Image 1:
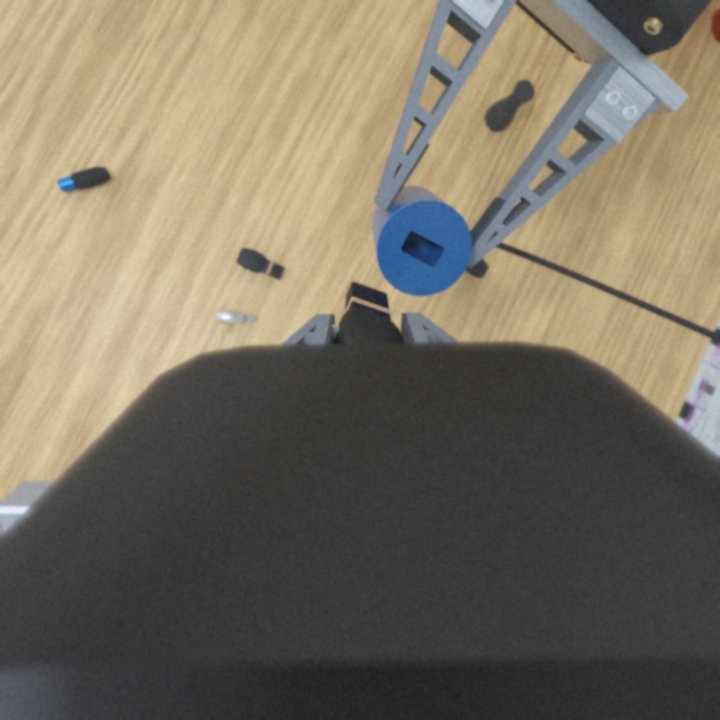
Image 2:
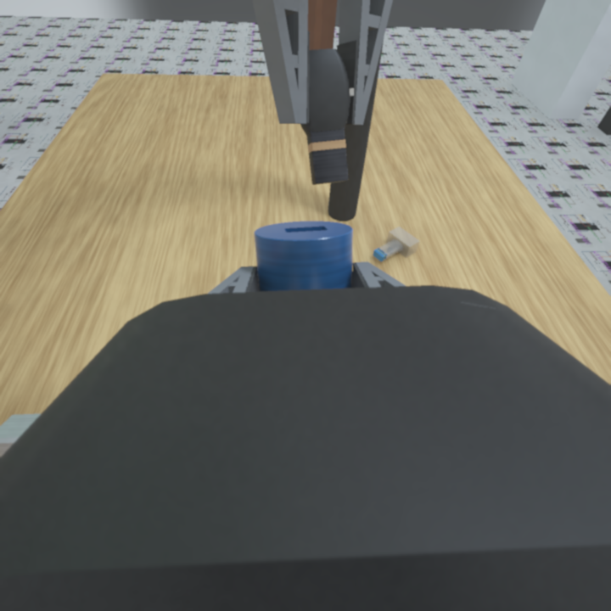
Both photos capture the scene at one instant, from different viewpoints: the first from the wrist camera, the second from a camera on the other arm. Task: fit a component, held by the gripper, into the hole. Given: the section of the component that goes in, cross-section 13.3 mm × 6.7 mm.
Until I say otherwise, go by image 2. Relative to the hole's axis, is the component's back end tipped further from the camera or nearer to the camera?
further

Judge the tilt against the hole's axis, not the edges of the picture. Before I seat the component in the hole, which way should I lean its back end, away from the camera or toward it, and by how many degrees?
Toward the camera, by 7 degrees.

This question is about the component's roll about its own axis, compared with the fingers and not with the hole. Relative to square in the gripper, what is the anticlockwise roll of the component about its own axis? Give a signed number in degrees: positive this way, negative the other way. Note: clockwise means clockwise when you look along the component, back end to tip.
-23

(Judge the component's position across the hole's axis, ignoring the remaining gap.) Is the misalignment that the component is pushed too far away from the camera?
Yes

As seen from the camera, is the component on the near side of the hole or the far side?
far

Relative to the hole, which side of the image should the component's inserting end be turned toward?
Left

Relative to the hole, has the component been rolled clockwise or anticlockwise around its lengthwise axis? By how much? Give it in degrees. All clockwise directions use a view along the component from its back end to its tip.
anticlockwise, 5 deg

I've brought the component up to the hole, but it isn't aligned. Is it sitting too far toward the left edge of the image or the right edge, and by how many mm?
The right edge, 9.3 mm

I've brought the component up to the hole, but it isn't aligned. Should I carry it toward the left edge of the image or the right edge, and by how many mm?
The left edge, 9.3 mm
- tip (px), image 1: [366, 294]
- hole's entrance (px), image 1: [422, 249]
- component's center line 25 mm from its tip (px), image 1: [368, 333]
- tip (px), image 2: [330, 182]
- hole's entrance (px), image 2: [305, 229]
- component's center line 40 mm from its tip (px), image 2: [318, 67]
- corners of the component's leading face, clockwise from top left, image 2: [312, 185], [316, 183], [348, 180], [343, 181]
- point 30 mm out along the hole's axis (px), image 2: [302, 135]
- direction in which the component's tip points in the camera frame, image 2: [0.12, 0.96, 0.26]
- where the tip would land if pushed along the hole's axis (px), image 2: [330, 218]
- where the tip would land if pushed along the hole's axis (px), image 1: [365, 283]
